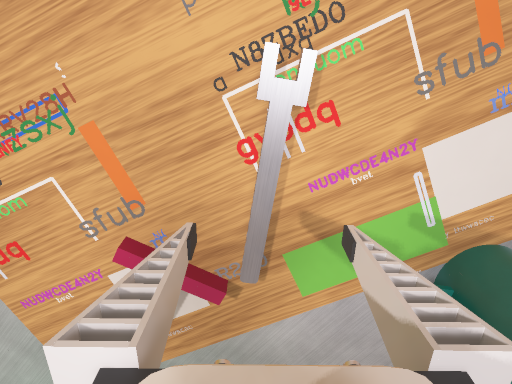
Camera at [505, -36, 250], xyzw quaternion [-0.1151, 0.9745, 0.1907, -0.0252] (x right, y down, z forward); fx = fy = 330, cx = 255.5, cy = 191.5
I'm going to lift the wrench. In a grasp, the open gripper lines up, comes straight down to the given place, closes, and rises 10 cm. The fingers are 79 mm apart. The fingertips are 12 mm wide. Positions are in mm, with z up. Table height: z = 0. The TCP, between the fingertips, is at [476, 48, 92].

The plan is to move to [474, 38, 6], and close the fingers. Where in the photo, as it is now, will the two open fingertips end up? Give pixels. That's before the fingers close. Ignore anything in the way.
[219, 167] and [321, 169]

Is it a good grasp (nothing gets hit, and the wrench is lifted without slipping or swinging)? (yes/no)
yes

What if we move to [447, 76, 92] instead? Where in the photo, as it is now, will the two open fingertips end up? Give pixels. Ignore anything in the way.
[237, 284] and [372, 286]

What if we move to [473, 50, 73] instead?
[206, 221] and [337, 223]

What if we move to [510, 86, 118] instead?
[107, 309] and [265, 310]
